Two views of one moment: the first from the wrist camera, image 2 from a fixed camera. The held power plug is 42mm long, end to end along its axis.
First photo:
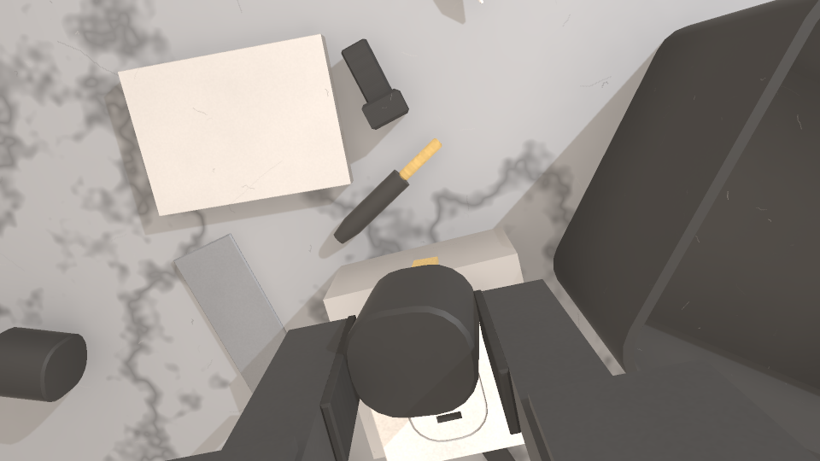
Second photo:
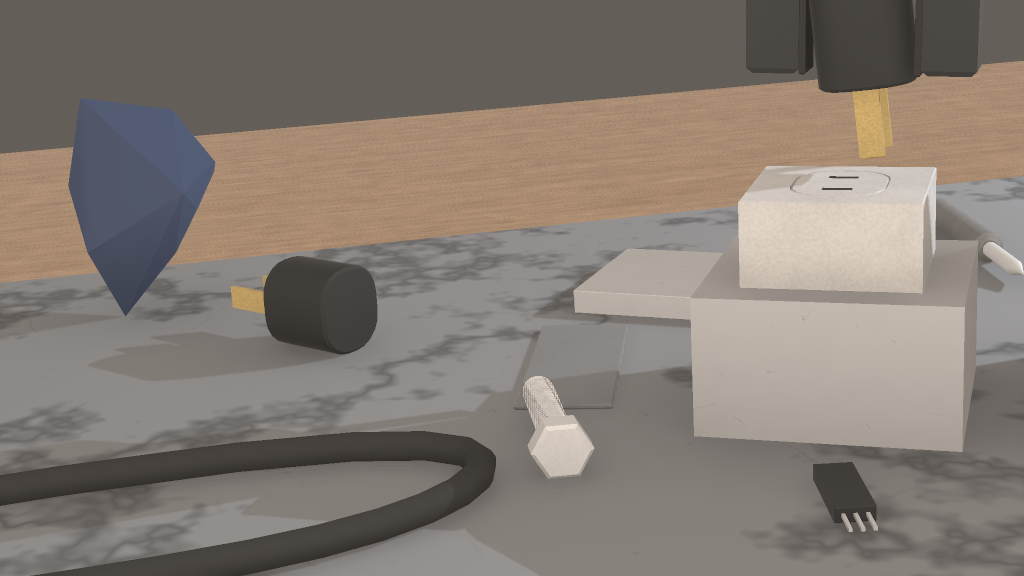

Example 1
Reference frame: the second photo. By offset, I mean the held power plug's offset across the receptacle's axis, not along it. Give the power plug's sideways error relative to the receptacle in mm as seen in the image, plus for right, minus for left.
+8.7 mm

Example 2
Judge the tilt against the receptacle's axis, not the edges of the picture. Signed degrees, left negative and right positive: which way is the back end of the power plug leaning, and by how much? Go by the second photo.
-6°

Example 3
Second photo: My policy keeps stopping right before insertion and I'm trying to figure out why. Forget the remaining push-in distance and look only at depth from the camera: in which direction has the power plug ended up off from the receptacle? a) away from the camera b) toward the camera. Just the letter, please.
a
